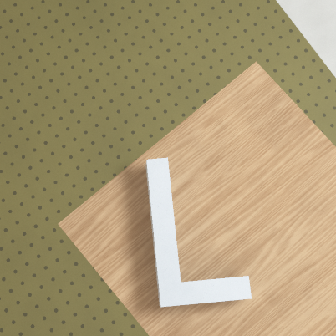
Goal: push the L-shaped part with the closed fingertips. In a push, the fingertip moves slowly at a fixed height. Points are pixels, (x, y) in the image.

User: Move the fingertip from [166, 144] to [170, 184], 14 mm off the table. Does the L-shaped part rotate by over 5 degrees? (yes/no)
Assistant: no
